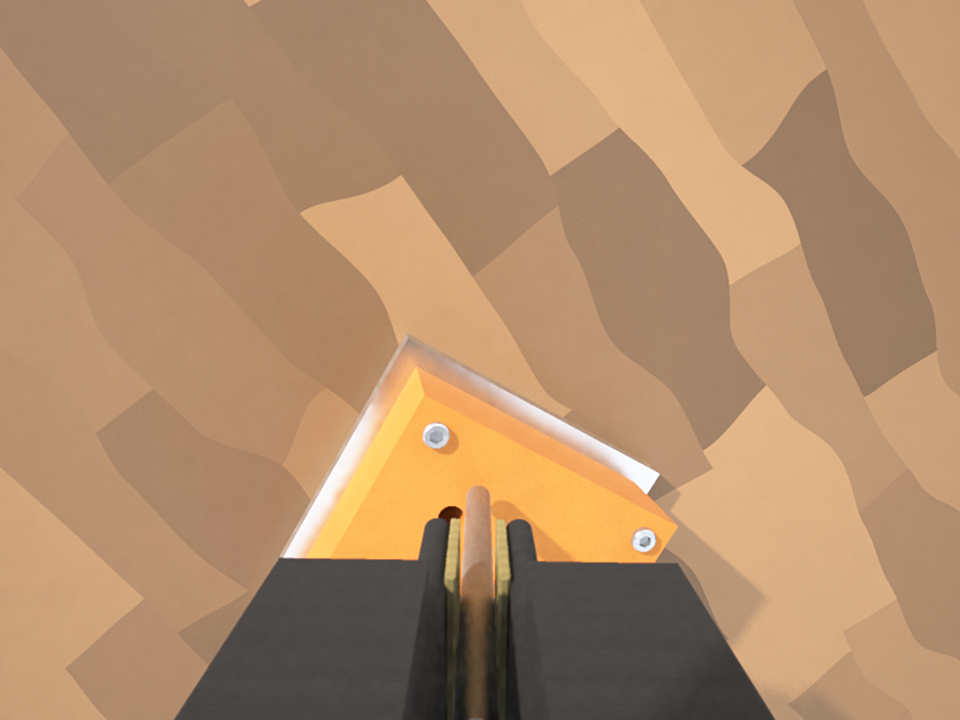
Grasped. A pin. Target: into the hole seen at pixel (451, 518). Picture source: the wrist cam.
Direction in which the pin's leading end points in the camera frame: [0.01, -0.17, 0.98]
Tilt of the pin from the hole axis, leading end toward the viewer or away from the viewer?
Away
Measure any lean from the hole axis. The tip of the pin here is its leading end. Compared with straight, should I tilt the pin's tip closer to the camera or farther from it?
Closer to the camera.
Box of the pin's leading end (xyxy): [466, 484, 490, 507]
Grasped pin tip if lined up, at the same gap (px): (453, 527)
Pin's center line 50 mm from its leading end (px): (476, 681)
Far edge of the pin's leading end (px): (481, 506)
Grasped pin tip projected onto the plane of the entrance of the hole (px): (475, 487)
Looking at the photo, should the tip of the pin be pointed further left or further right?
It should be pointed further left.
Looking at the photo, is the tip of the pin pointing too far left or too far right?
It's pointing too far right.
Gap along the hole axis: 3.6 mm
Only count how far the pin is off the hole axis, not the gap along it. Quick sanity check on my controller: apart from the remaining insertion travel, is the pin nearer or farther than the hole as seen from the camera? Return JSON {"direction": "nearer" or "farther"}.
{"direction": "nearer"}
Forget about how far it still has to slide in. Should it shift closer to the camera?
No
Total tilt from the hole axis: 10 deg
